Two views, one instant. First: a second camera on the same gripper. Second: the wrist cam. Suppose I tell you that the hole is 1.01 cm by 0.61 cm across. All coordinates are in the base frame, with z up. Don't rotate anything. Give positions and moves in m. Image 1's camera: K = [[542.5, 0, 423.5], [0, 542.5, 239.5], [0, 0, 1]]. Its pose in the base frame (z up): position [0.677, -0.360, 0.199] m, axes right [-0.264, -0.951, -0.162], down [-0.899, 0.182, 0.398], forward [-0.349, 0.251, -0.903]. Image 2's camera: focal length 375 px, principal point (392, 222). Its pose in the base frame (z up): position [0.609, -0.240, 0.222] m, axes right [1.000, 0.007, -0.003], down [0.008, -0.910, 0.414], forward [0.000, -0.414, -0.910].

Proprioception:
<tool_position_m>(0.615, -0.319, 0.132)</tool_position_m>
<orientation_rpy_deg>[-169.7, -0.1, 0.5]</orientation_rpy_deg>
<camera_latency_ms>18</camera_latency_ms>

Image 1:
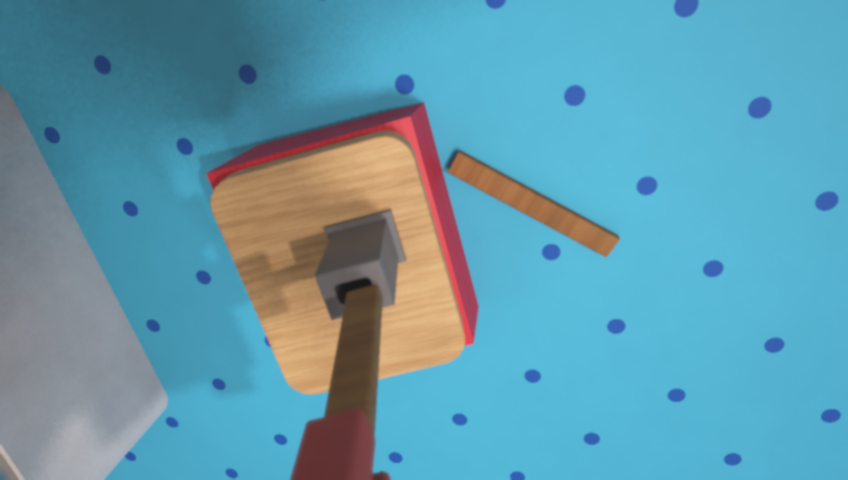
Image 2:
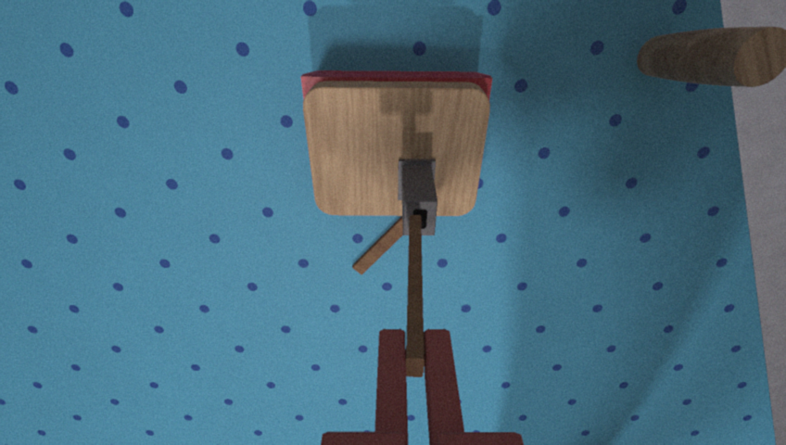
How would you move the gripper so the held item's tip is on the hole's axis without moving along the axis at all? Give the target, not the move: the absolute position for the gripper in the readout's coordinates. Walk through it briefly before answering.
Now at (0.615, -0.319, 0.132)
Move by (0.002, 0.002, 0.000)
x: 0.615 + 0.002 = 0.617
y: -0.319 + 0.002 = -0.317
z: 0.132 + 0.000 = 0.132
=> (0.617, -0.317, 0.132)
